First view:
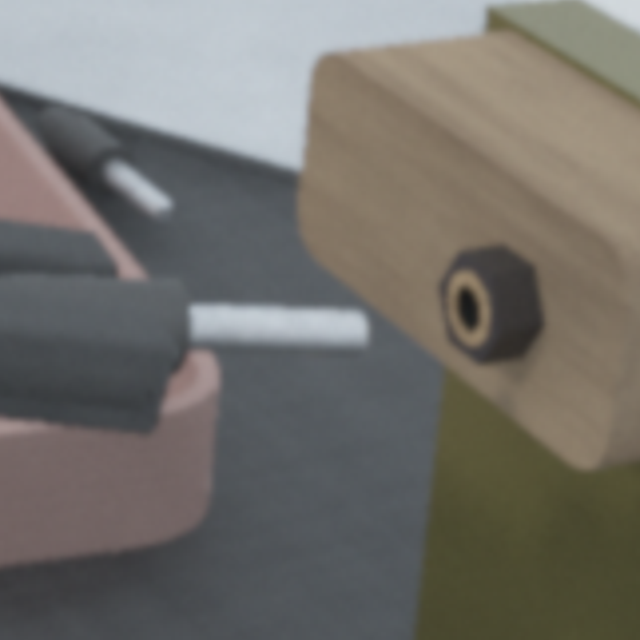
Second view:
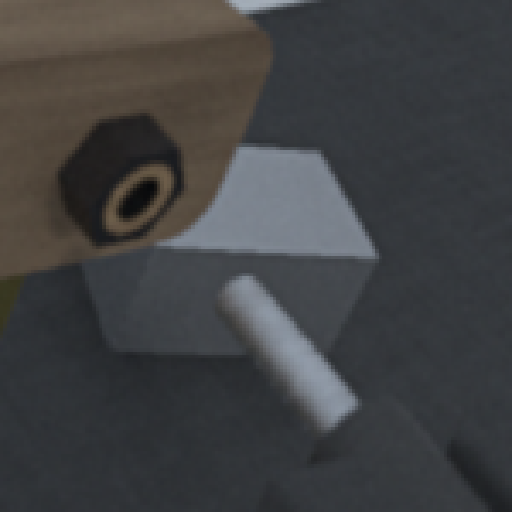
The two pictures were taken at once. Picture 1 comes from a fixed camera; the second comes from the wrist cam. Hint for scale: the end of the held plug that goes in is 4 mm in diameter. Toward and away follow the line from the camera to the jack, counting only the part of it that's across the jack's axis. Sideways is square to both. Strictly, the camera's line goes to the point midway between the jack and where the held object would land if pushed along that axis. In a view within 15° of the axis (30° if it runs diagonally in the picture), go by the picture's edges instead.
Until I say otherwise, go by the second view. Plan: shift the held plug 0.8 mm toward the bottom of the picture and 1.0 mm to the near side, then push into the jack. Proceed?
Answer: No. Tilt the held plug's rear end 11° to the far side, pivoting on its tip. Then make that move, and push it straight in.
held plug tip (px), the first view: (362,334)
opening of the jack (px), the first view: (468,308)
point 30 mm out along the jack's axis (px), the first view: (179,357)
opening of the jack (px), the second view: (138,199)
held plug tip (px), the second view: (233,293)
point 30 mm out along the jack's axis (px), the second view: (358,462)
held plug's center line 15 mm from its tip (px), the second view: (333,417)
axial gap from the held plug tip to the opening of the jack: 12.1 mm
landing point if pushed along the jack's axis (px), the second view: (149,197)
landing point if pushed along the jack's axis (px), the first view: (475,314)
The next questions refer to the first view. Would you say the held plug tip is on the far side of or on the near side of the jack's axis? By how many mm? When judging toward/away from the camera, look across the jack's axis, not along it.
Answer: near side, 1.1 mm
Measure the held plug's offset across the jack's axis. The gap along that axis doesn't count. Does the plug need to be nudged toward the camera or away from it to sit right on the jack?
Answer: Away from it
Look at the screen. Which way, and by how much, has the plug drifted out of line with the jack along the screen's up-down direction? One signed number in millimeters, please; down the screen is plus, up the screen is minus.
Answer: +0.7 mm
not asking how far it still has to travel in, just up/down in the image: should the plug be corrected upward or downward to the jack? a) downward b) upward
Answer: b
